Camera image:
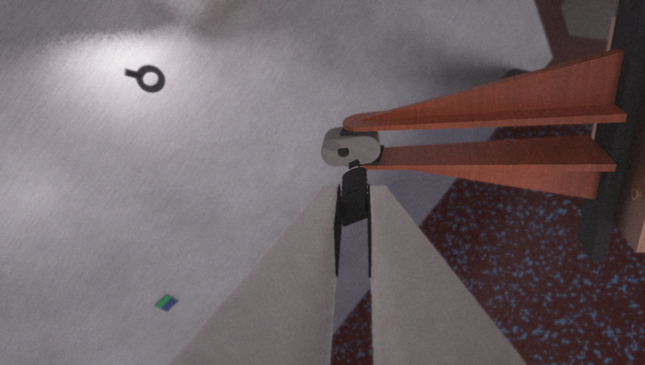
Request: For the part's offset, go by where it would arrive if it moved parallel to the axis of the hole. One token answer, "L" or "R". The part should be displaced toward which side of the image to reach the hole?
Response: L
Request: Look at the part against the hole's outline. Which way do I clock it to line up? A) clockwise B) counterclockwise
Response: A
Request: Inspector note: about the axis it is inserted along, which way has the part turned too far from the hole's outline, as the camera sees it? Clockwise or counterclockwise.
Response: counterclockwise
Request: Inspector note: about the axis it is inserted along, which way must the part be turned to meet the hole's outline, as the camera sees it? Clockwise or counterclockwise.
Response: clockwise
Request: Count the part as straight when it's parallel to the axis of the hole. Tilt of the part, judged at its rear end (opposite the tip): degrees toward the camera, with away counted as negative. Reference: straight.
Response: -2°
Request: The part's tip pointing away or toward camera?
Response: toward
